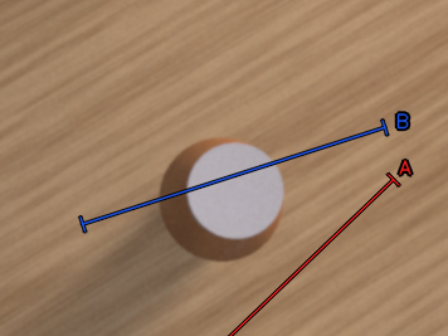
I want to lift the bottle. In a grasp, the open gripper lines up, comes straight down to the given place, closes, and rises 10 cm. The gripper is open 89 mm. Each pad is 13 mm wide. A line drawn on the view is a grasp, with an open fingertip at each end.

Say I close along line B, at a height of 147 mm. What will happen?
The fingers miss it, and close on air.
